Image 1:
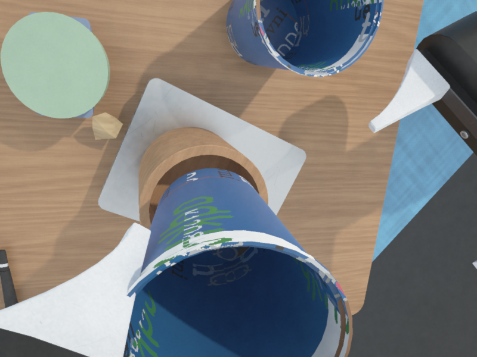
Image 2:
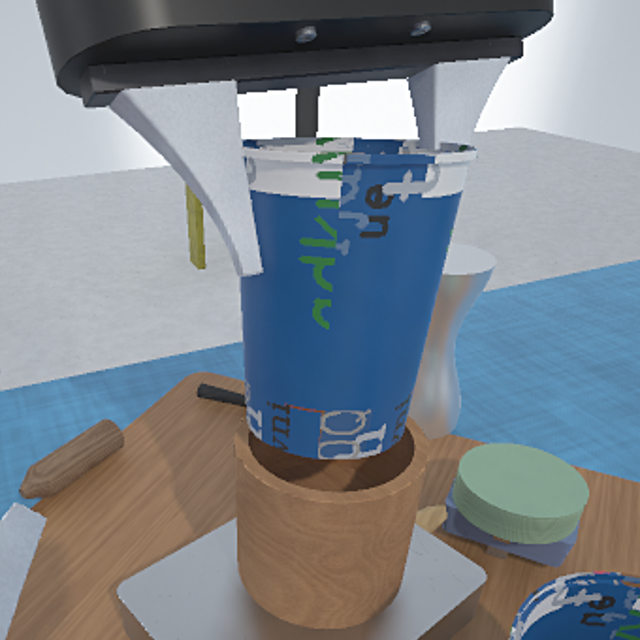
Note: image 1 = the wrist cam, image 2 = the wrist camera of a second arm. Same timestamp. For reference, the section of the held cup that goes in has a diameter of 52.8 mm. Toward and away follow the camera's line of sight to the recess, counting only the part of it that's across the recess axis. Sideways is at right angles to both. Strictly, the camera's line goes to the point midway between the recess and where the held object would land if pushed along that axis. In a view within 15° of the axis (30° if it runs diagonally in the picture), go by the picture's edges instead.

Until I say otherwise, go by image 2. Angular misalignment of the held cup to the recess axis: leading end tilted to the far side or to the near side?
near side
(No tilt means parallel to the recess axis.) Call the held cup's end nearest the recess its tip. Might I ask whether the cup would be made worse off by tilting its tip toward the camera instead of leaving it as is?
Yes
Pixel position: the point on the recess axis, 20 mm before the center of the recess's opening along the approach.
(334, 388)
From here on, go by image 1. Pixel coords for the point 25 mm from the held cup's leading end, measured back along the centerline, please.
(215, 244)
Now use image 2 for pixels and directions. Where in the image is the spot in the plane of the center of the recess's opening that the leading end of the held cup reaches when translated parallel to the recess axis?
(322, 437)
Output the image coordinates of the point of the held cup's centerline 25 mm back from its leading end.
(330, 350)
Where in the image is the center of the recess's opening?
(330, 438)
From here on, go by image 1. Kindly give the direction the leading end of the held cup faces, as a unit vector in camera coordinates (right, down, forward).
[-0.14, -0.32, 0.94]
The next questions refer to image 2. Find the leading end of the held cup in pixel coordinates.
(324, 419)
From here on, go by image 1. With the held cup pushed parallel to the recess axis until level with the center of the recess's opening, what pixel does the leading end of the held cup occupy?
(207, 214)
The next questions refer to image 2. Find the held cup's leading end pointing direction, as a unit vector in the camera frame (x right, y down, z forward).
[-0.01, 0.86, 0.51]
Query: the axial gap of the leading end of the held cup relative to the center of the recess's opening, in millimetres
7.3 mm
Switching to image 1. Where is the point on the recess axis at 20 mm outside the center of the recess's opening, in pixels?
(214, 225)
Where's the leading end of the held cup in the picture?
(210, 219)
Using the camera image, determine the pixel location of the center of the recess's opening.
(206, 209)
